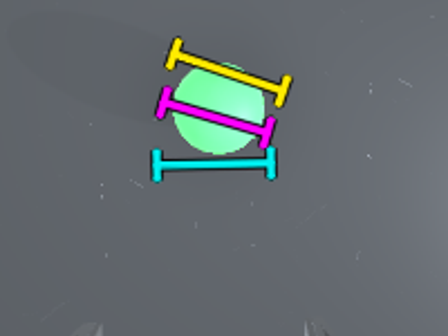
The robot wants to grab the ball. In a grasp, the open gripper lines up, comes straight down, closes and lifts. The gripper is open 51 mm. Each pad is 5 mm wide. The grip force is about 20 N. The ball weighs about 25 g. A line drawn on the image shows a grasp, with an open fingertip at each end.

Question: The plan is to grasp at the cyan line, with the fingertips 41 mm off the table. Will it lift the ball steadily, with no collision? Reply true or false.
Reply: false
